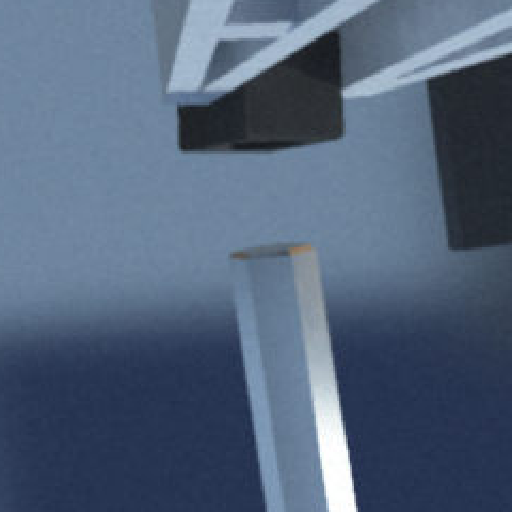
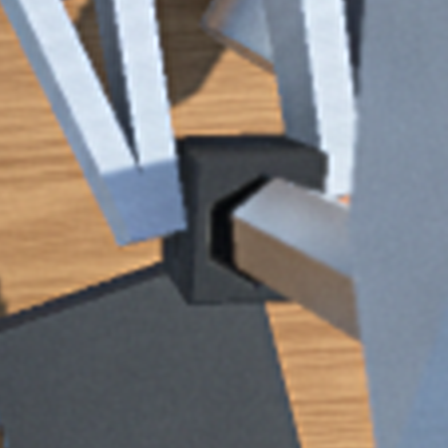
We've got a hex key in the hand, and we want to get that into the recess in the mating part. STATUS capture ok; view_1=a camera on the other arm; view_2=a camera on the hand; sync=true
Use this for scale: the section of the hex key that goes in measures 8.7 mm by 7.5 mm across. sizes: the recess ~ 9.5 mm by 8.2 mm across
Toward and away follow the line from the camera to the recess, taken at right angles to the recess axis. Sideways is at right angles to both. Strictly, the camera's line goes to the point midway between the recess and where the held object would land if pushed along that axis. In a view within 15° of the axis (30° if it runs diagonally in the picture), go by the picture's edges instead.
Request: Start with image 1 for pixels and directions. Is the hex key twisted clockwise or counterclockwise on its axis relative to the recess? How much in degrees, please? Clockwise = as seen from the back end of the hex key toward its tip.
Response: 9° counterclockwise
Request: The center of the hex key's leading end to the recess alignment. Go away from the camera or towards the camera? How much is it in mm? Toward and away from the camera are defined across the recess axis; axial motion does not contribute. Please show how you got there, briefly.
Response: Tip at (270, 248), recess at (257, 146)
Gap along the axis ≈ 11.2 mm
Pushed straight in, it lands at (266, 144)
Its miss has a component of 1.1 px towards the camera
Scale that way ≈ 0.98 px/mm
Offset = 1.1 / 0.98 = 1.1 mm
Answer: 1.1 mm away
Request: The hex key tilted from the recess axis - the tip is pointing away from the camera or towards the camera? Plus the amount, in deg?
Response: 8° towards
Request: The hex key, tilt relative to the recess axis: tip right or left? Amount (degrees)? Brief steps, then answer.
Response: Tip at (270, 248)
20 mm back along its center line: (298, 430)
If it were straight, that would be at (277, 435)
The difference has a component of 20.7 px right
At about 10.31 px/mm, that's 20.7 / 10.31 = 2.0 mm
Its back end leans asin(2.0 / 20) = 6° that way, so its tip points left
Answer: 6° left
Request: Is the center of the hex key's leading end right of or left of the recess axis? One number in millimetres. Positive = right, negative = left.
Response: 0.8
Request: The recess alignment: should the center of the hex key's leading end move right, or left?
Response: Left
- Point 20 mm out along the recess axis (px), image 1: (265, 329)
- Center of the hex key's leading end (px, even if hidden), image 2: (278, 229)
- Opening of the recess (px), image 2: (257, 231)
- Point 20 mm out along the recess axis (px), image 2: (292, 260)
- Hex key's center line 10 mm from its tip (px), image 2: (317, 250)
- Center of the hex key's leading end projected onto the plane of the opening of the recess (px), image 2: (259, 215)
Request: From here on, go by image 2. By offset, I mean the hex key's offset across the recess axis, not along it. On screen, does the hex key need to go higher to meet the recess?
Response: No
